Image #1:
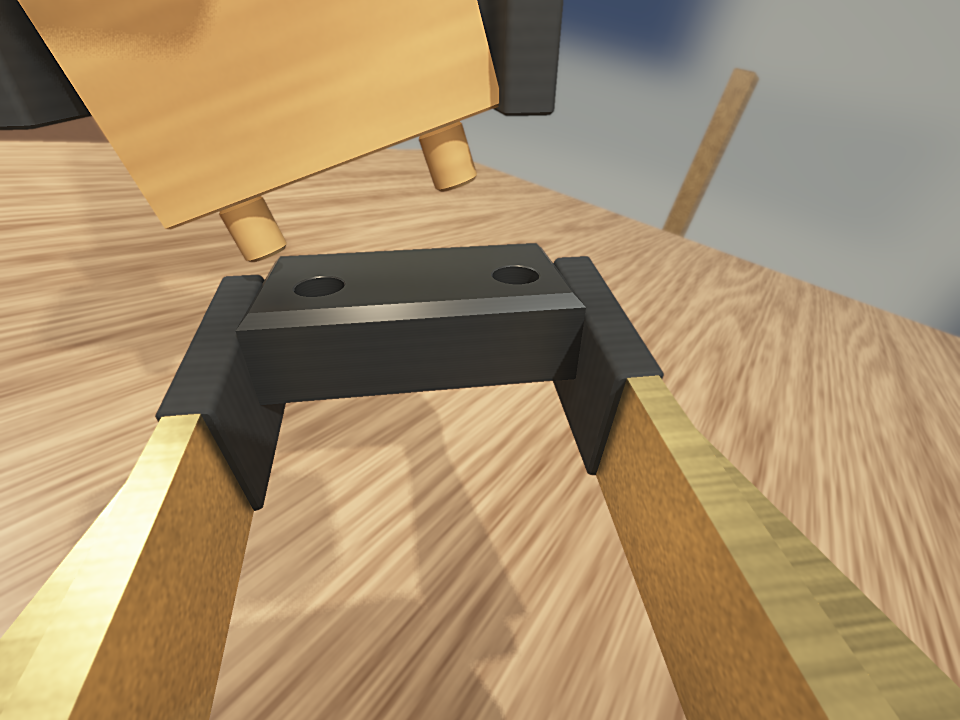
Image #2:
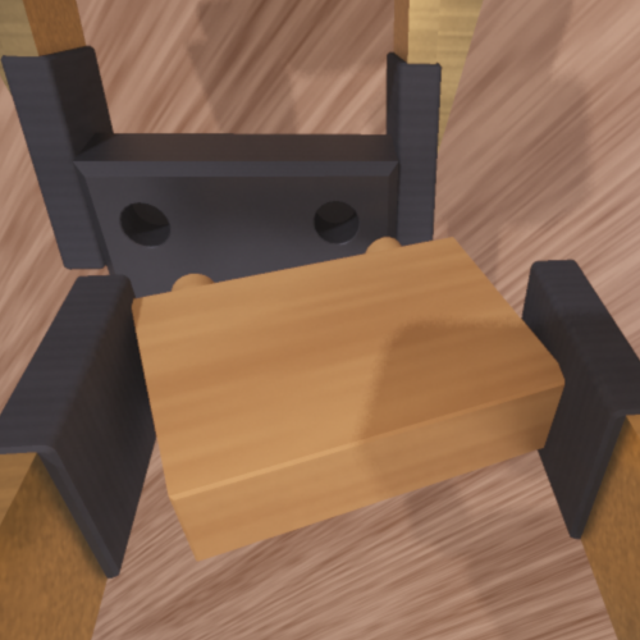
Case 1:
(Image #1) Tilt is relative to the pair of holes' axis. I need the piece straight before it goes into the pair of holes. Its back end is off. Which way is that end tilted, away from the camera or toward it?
Away from the camera.

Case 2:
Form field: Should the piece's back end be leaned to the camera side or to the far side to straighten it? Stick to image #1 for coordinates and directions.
The back end should be leaned 7° to the camera side.

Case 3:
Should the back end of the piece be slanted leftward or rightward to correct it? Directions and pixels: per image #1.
It should be slanted rightward.

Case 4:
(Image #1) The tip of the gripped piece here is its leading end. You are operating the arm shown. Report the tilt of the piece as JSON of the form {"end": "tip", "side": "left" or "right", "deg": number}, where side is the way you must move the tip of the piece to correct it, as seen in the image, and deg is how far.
{"end": "tip", "side": "left", "deg": 17}

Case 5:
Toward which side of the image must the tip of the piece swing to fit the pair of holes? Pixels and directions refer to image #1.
Left

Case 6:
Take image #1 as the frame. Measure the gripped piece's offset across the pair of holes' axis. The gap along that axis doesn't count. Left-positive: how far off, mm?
9 mm

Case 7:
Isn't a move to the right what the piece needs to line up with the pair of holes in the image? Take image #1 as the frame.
Yes

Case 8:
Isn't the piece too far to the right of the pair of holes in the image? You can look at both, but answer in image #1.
No

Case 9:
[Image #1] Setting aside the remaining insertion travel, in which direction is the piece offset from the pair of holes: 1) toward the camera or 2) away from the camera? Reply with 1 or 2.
2

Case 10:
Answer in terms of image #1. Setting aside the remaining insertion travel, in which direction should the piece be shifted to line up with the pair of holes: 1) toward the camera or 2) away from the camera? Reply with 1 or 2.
1
